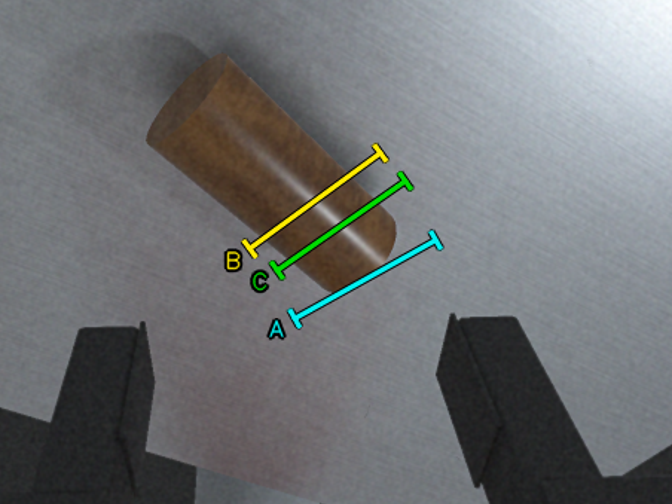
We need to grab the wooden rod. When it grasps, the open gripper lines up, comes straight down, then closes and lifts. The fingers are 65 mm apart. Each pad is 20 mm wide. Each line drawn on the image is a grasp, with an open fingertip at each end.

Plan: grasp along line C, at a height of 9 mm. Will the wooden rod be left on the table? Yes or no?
No
